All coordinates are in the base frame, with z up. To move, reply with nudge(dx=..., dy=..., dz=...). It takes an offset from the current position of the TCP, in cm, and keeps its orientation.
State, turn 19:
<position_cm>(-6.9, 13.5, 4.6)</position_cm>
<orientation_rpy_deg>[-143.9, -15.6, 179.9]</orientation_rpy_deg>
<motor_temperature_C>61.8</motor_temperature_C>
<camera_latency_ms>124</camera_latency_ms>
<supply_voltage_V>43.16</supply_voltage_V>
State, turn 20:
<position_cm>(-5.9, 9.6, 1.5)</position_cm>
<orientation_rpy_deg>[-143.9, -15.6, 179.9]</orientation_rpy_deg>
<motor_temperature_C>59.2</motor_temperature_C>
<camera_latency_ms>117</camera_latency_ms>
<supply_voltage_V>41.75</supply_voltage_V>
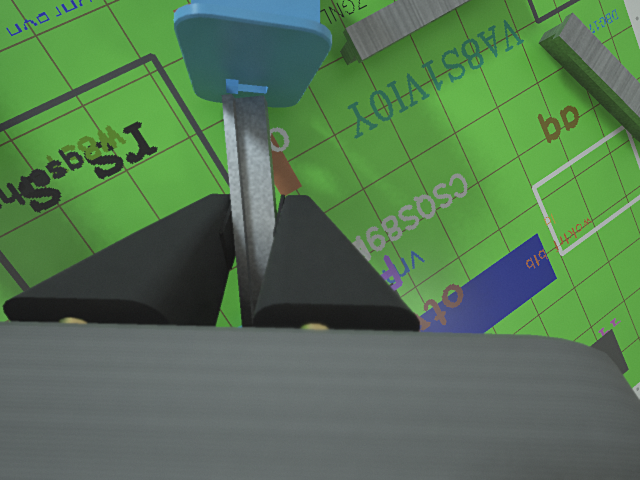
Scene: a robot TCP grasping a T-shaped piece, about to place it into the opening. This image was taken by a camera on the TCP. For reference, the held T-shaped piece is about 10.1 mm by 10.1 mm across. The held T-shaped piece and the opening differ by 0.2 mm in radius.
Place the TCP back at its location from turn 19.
nudge(dx=-1.0, dy=3.9, dz=3.1)
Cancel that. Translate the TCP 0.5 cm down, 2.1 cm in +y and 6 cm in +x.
nudge(dx=6.0, dy=2.1, dz=-0.5)
